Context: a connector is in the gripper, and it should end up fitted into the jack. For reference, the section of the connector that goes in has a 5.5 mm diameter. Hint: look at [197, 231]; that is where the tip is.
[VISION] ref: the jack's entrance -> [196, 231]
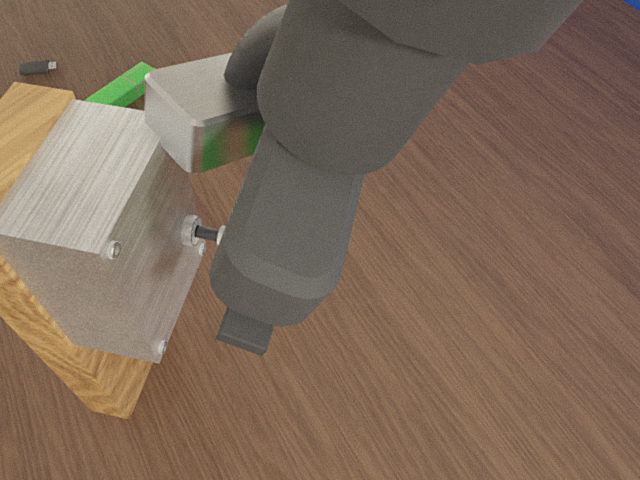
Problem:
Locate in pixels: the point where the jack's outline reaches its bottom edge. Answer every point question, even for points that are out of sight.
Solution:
[195, 237]

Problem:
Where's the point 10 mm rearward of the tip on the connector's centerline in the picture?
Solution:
[218, 235]

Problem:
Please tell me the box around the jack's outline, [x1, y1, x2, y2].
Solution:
[194, 224, 199, 237]

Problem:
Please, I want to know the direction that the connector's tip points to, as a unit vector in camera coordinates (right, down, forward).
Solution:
[-0.97, -0.18, 0.16]

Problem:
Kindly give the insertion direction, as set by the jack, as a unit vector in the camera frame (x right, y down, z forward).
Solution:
[-0.97, -0.18, 0.13]

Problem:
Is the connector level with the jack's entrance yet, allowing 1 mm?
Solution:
yes

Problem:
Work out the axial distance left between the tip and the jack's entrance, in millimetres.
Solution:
0.2

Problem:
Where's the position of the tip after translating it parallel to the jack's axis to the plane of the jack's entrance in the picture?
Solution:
[196, 231]

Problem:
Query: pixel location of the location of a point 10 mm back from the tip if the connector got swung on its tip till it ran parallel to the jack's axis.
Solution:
[219, 235]
